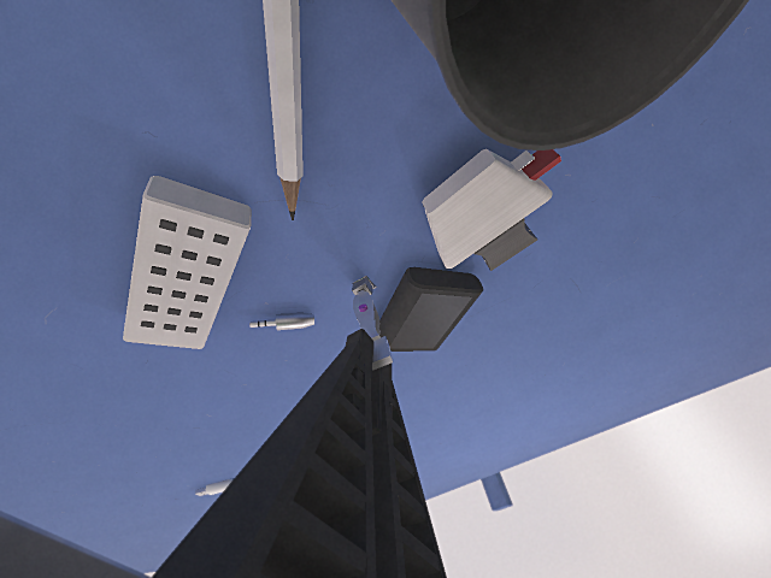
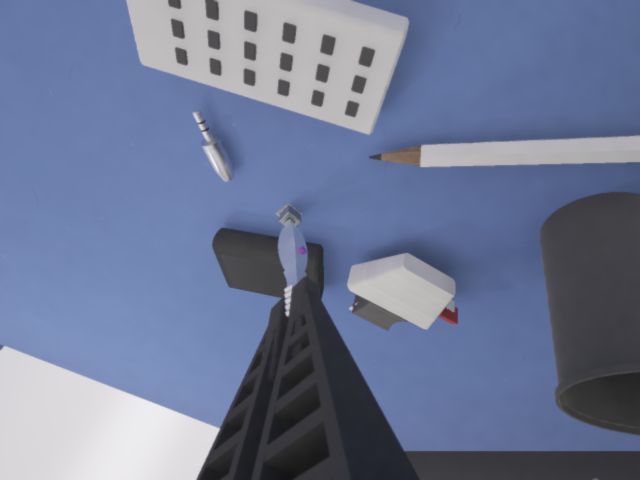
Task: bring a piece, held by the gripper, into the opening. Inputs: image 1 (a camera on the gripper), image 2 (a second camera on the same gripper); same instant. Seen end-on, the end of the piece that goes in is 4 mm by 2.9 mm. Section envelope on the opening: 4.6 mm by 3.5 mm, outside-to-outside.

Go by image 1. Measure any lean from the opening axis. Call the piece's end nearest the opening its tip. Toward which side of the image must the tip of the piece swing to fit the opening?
Right
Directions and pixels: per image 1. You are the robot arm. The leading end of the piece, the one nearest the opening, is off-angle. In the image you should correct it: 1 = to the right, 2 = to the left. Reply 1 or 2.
1
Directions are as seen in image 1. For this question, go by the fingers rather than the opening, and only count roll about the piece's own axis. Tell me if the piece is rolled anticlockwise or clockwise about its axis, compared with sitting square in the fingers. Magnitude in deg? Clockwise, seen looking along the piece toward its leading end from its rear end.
Unclear from this view: somewhere between 32.0° clockwise and 2.0° anticlockwise. A closer look or another angle would help.
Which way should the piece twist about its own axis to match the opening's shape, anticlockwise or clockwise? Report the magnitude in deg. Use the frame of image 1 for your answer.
Unclear from this view: probably between 7.0° clockwise and 27.0° anticlockwise. I'd look again from closer, or from another side.
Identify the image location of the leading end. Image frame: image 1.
(361, 292)
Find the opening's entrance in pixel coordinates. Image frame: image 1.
(361, 292)
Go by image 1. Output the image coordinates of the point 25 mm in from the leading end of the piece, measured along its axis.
(367, 316)
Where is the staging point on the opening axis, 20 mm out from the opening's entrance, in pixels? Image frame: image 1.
(358, 310)
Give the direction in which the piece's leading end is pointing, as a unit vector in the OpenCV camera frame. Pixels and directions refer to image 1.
[-0.19, -0.44, 0.88]
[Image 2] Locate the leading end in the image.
(290, 222)
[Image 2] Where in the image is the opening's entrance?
(290, 221)
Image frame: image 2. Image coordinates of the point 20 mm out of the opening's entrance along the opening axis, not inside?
(290, 241)
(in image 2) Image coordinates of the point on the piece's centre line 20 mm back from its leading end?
(292, 247)
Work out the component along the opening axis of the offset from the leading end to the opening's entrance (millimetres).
0.6 mm
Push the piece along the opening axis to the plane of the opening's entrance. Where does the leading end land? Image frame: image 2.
(290, 221)
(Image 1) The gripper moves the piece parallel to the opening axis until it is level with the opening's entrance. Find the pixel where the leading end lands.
(361, 292)
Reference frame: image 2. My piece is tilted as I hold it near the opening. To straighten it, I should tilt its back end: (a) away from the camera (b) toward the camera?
b
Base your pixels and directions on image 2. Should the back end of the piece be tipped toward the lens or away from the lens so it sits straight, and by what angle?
Toward the lens, 9.7°
